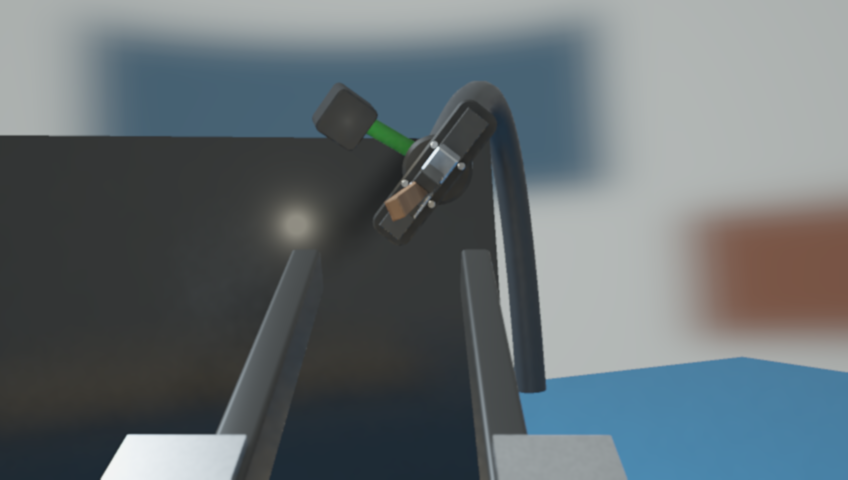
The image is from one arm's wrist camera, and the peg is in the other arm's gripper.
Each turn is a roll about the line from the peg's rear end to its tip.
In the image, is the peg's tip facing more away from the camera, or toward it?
Toward
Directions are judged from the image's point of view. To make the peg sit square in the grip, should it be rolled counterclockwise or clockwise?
Counterclockwise
